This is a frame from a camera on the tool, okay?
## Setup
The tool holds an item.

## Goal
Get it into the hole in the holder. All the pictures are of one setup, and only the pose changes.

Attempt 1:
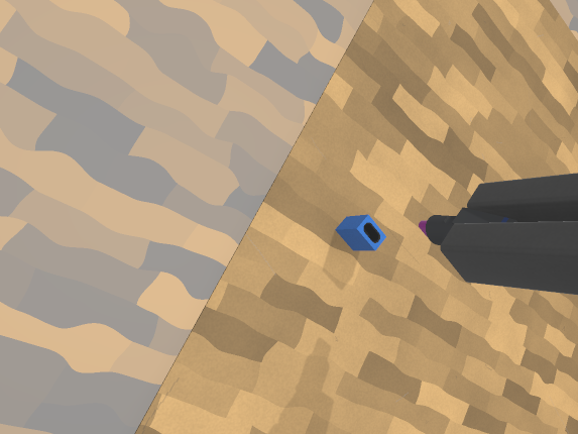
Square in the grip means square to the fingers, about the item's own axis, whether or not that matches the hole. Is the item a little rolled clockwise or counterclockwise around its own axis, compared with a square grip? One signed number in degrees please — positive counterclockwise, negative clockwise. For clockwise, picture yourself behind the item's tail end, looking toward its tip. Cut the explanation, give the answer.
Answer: 0

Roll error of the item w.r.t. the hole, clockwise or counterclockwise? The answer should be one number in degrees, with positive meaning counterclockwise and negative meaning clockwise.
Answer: 3

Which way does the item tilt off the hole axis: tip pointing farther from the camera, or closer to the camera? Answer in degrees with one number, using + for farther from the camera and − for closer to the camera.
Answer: 4

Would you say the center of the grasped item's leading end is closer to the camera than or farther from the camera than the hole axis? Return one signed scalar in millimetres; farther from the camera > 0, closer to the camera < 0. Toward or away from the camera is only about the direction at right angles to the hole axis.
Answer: 3.1

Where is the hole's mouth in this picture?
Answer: (372,232)

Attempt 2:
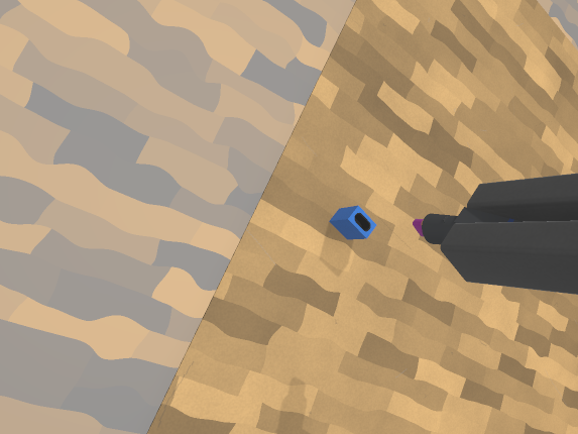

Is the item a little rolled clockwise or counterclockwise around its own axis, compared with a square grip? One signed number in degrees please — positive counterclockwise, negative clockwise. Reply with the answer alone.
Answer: -1

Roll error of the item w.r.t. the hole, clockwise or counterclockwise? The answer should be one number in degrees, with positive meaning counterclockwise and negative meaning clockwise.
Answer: -1

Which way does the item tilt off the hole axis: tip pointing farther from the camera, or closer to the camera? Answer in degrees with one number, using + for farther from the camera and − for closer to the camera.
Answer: -4

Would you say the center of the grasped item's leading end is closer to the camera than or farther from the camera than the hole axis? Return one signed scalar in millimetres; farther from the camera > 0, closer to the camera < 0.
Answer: -3.9

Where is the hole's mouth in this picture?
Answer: (362,222)
